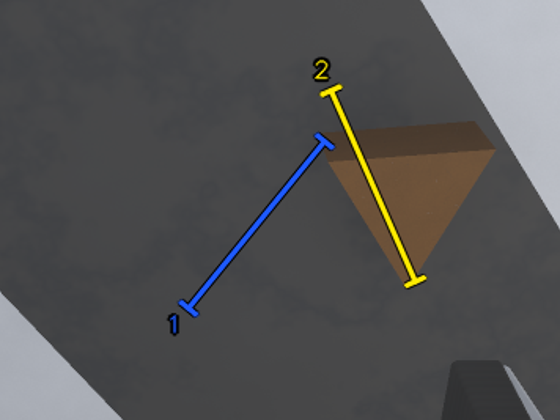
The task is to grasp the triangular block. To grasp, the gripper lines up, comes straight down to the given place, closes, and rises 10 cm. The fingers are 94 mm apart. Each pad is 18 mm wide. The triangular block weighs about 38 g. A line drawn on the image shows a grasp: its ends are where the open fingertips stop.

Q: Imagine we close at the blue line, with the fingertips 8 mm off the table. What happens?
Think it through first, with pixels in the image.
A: Open fingertips: (188, 308) and (324, 141)
Way in: a finger hits the triangular block at (334, 160).
Answer: A finger hits the triangular block on the way in.
